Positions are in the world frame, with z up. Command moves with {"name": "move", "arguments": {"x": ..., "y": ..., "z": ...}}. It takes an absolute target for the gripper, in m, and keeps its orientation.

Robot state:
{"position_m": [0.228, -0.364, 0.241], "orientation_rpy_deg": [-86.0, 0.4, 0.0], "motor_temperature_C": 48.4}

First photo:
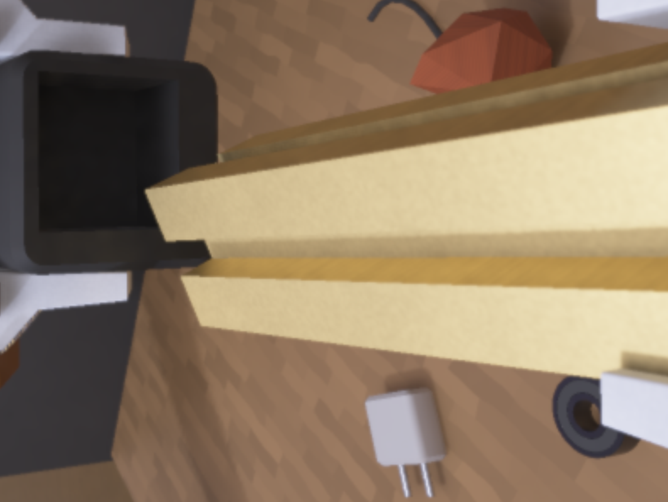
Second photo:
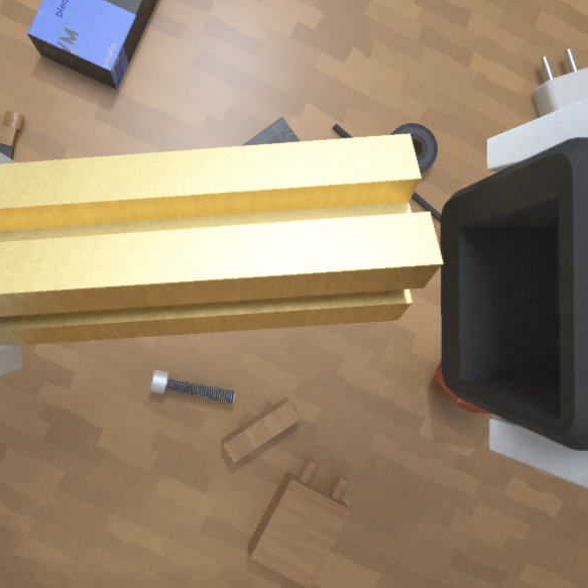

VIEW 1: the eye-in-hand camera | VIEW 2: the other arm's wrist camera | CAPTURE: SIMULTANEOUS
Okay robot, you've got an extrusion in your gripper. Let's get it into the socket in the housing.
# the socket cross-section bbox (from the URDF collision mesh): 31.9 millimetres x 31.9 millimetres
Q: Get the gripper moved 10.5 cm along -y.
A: {"name": "move", "arguments": {"x": 0.228, "y": -0.469, "z": 0.241}}
